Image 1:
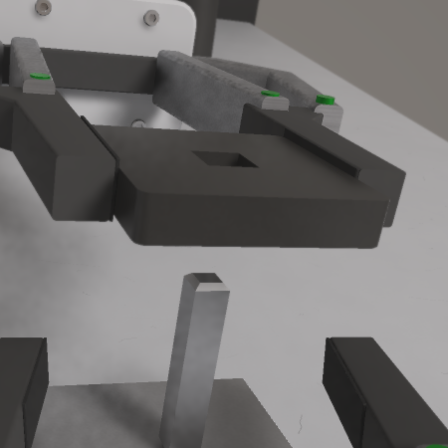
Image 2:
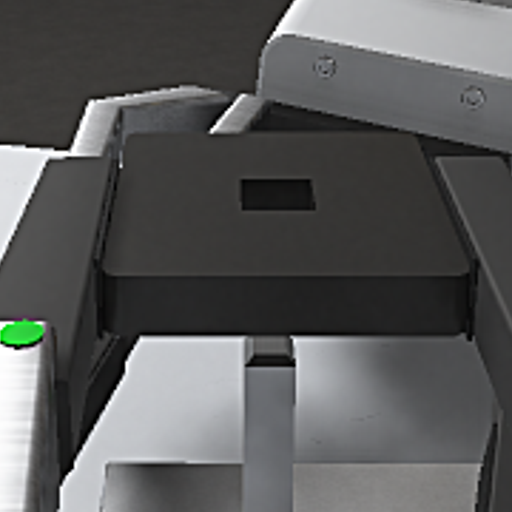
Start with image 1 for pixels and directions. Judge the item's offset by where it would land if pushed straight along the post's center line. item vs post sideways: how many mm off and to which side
0.6 mm, left
